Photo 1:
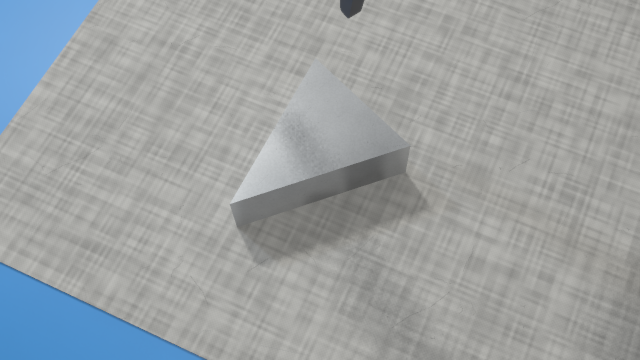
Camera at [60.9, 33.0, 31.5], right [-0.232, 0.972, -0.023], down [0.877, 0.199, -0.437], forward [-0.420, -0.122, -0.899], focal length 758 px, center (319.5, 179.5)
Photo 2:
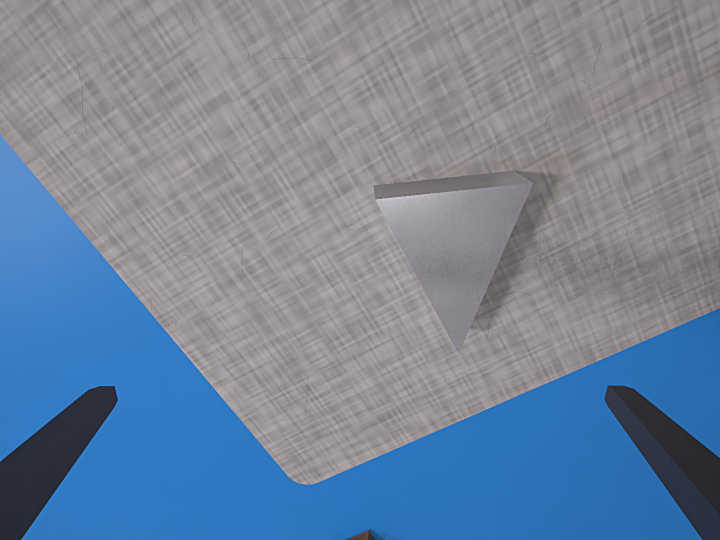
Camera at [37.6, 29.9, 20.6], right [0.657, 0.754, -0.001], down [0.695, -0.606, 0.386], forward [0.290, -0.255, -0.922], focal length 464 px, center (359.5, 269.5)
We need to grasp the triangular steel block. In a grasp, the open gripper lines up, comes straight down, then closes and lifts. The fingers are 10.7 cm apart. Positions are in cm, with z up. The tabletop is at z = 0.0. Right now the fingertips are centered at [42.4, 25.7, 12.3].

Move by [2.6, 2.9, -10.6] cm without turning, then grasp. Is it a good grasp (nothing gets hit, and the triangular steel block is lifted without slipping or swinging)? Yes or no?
Yes

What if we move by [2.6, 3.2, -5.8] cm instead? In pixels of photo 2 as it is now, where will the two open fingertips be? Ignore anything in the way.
[321, 279] and [643, 278]

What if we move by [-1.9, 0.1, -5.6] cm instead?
[155, 241] and [493, 240]

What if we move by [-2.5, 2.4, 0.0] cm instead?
[88, 241] and [653, 240]
